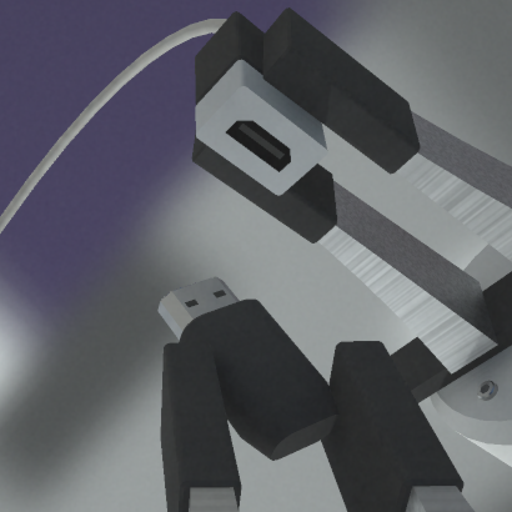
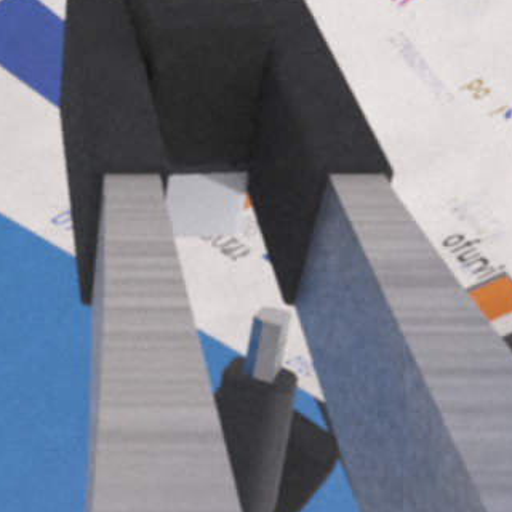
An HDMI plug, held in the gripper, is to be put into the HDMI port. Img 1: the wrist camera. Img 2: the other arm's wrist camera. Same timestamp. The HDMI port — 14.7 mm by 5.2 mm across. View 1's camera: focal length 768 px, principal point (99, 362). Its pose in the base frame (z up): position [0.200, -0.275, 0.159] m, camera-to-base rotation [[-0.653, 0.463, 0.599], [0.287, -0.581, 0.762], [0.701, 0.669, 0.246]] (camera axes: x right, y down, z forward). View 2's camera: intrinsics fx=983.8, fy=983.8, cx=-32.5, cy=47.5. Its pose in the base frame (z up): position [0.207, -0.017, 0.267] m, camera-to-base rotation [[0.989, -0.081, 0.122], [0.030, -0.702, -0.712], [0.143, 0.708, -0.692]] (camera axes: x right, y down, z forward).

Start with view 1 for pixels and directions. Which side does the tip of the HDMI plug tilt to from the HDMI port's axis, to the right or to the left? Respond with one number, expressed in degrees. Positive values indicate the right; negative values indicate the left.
-30.8
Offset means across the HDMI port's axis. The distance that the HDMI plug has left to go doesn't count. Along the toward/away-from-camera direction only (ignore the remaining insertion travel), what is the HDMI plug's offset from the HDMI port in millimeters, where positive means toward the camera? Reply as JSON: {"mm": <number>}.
{"mm": -12}
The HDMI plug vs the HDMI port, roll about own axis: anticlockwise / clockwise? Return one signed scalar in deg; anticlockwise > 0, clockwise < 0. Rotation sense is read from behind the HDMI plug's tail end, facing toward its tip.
+30.0
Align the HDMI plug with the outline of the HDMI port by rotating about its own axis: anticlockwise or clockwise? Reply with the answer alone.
clockwise
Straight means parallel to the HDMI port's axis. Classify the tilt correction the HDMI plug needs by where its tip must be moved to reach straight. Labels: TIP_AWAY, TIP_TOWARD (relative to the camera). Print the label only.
TIP_AWAY
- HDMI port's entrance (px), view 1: (262, 143)
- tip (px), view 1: (190, 291)
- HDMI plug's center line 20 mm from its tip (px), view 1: (251, 369)
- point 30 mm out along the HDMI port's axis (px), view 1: (273, 242)
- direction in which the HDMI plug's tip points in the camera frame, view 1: [-0.47, -0.72, 0.51]
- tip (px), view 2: (272, 313)
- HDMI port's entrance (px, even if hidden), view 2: (168, 183)
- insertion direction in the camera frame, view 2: [-0.01, -0.87, -0.48]
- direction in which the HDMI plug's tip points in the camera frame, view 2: [0.19, -0.98, 0.03]
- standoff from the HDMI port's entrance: 28 mm
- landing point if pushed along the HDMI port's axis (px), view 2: (299, 169)
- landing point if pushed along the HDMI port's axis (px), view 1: (190, 201)
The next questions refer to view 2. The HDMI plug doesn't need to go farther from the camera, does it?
No, it doesn't.
